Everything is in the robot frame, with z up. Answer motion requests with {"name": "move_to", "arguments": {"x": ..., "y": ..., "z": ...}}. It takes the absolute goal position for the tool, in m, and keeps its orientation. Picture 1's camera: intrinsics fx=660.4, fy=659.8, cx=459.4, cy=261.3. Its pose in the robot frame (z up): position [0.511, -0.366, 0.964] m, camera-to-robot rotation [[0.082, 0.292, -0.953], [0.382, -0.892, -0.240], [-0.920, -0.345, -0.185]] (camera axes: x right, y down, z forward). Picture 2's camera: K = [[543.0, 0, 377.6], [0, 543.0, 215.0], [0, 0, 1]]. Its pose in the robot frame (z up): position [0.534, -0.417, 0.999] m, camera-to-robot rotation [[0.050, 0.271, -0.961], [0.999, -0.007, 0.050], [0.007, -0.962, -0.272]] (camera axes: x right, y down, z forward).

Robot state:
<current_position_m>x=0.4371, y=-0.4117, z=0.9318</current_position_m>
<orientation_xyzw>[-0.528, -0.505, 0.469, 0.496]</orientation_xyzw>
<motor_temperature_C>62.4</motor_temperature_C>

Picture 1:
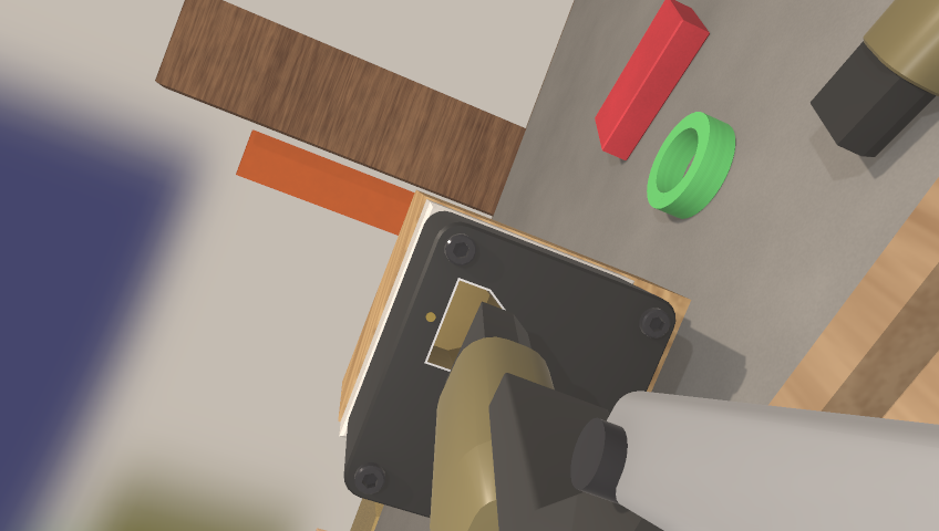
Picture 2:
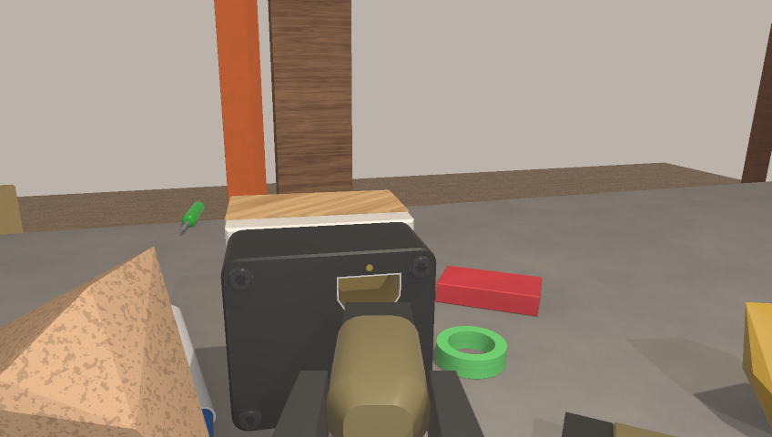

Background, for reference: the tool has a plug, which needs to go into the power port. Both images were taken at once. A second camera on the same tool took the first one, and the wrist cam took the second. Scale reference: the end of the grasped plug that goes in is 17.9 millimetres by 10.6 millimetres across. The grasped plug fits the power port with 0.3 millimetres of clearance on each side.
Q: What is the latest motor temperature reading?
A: 62.4 C
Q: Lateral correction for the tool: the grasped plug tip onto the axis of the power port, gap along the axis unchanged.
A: {"name": "move_to", "arguments": {"x": 0.4371, "y": -0.4118, "z": 0.9340}}
